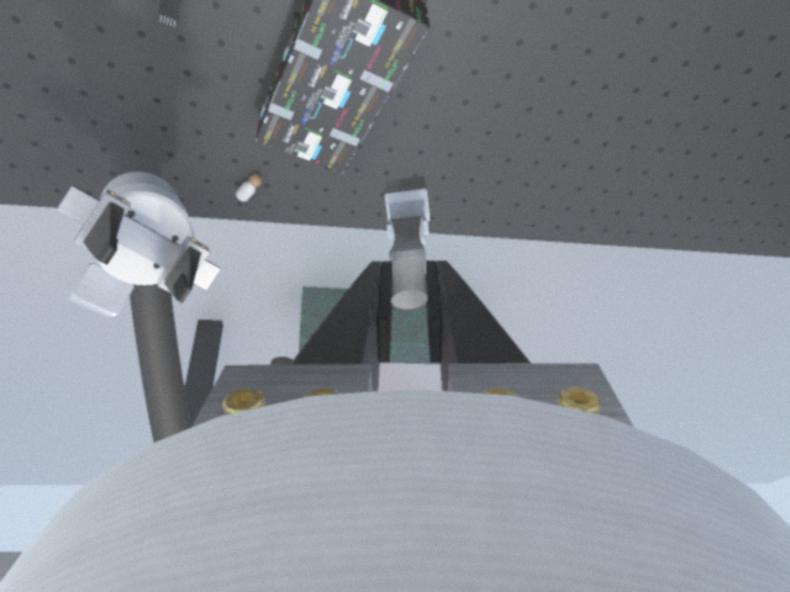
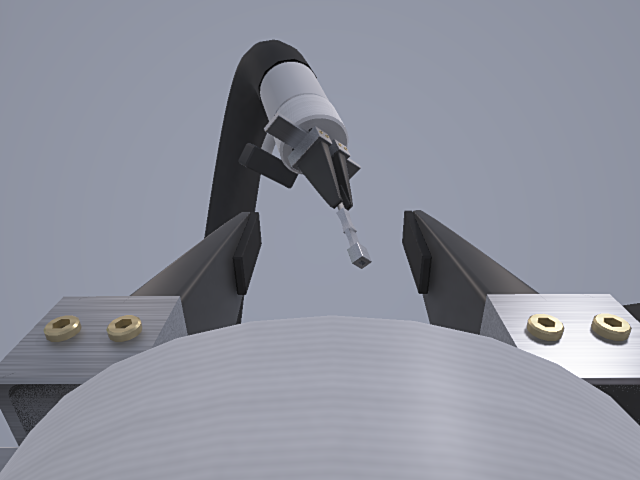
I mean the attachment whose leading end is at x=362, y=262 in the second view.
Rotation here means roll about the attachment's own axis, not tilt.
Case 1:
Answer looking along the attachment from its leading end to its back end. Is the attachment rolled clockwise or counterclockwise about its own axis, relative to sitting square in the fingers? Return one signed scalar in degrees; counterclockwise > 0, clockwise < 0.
-6

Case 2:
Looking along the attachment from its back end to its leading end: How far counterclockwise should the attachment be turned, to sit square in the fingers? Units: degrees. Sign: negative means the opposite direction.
-6

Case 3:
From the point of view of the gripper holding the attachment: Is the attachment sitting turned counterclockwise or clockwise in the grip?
Counterclockwise
